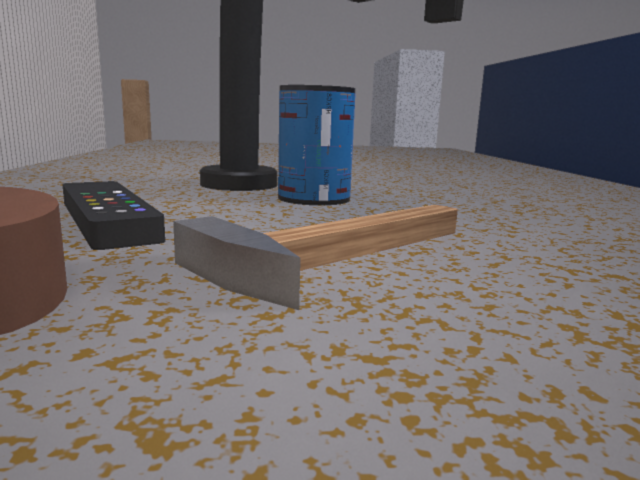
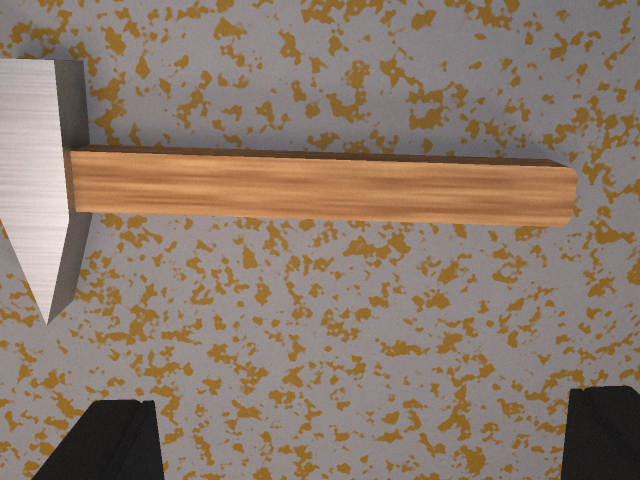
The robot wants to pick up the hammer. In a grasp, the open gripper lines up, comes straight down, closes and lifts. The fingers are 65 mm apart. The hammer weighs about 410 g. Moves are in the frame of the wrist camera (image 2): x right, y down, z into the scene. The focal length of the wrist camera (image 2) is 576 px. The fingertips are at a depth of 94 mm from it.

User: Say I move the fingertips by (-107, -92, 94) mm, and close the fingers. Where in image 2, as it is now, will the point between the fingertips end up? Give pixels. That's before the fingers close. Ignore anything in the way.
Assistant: (12, 61)

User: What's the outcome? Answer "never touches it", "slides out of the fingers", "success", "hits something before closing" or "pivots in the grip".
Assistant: never touches it
